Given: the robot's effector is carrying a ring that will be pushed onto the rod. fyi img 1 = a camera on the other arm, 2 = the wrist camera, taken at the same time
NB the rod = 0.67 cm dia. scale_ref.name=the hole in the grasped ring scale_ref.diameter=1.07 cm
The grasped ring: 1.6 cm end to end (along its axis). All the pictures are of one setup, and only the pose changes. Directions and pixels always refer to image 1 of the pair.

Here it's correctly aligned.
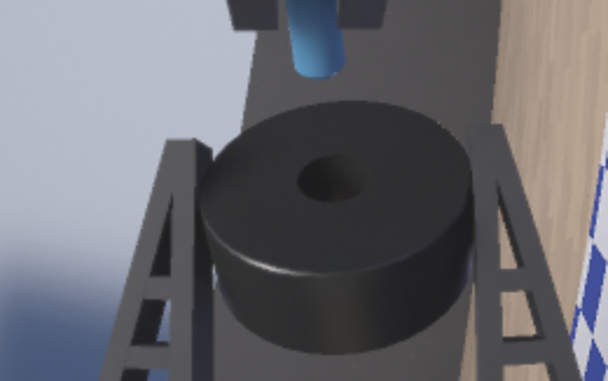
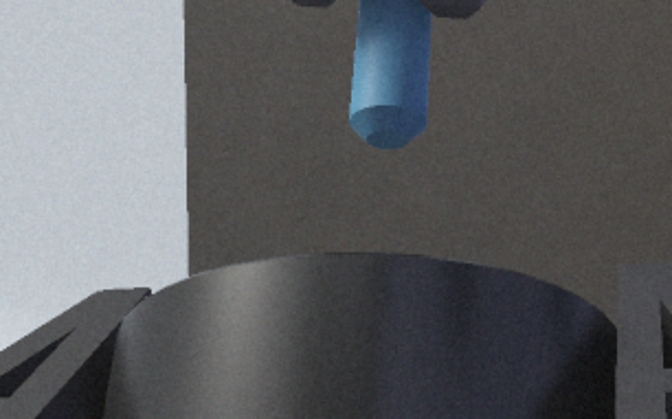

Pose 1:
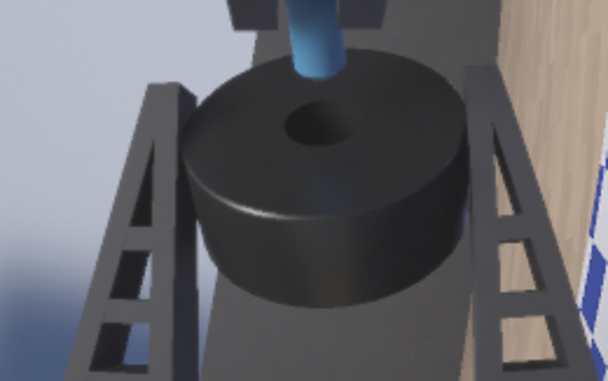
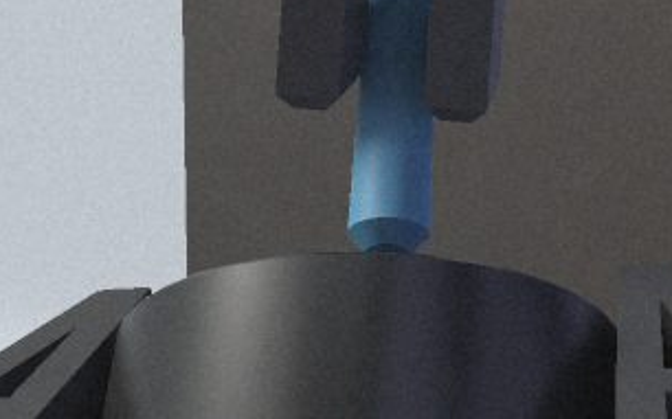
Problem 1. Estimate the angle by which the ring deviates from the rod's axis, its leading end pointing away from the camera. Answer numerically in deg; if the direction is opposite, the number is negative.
0

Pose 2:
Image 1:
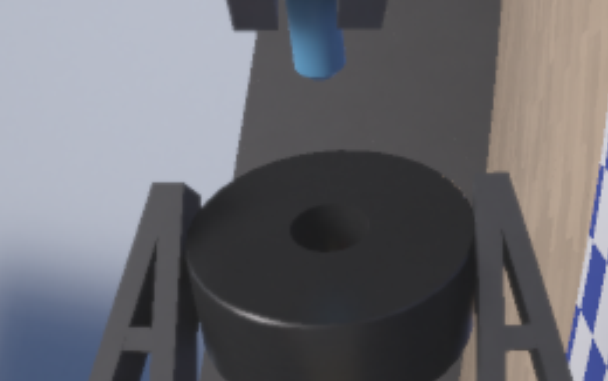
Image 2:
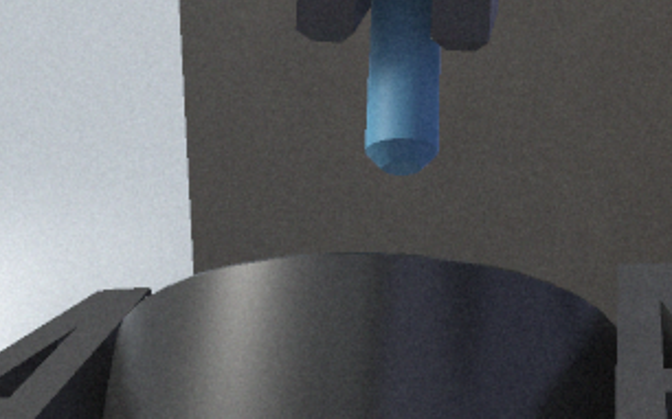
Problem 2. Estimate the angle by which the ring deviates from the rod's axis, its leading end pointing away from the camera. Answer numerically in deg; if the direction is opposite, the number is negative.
5

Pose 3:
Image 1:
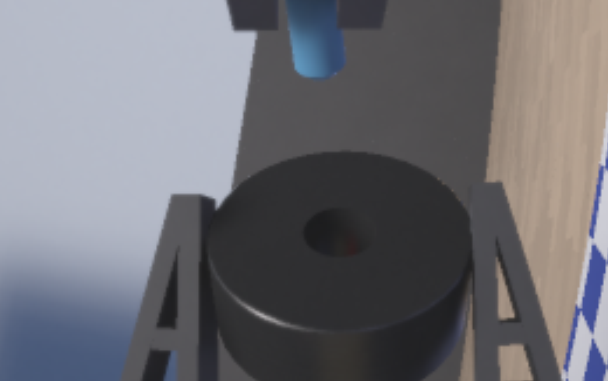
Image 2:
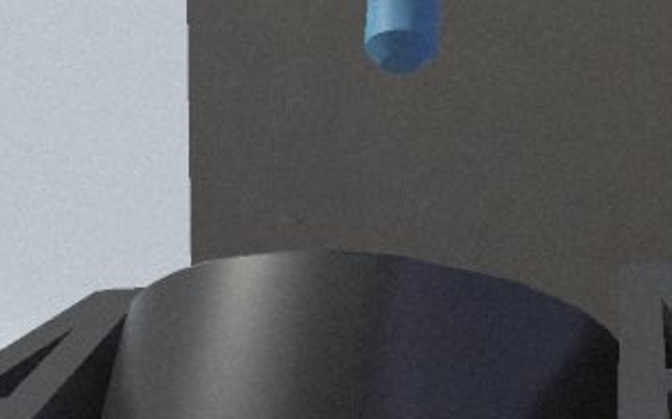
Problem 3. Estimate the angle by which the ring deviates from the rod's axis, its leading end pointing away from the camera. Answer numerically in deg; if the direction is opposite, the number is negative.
-1

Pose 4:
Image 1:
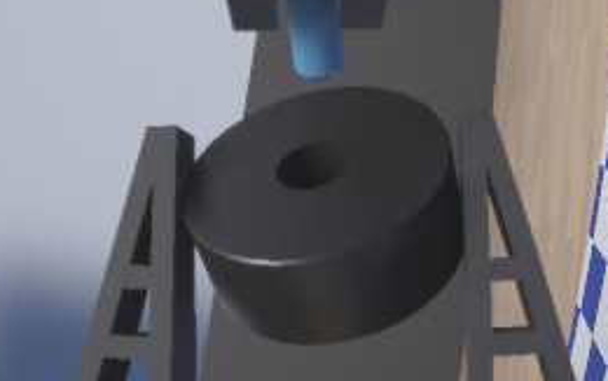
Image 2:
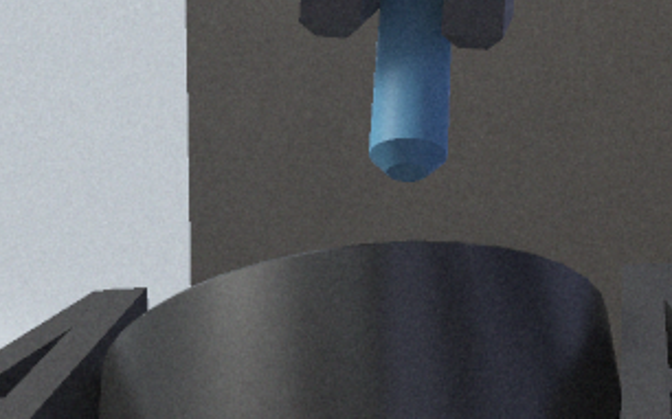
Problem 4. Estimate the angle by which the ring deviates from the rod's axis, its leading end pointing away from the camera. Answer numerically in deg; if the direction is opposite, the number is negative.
2
